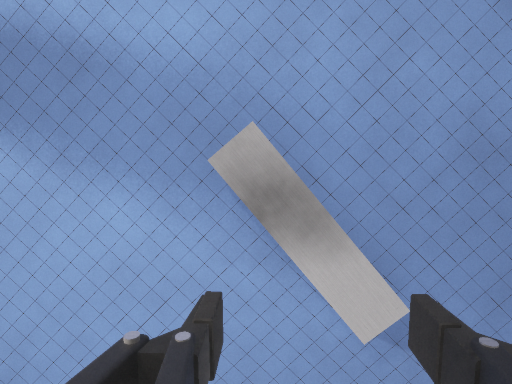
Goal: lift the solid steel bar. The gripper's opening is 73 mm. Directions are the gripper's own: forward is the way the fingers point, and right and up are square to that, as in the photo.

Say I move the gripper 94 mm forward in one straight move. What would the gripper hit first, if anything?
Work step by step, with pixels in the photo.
Path of the gripper's tip: (314, 319) to (296, 248)
Height above the table: 92 mm to -2 mm
After 73 mm, a finger hits the solid steel bar at (359, 276).
Answer: The solid steel bar

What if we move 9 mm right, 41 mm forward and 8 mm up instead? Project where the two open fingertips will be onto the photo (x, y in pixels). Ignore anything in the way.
(250, 264) and (392, 266)

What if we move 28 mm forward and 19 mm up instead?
(230, 250) and (385, 251)
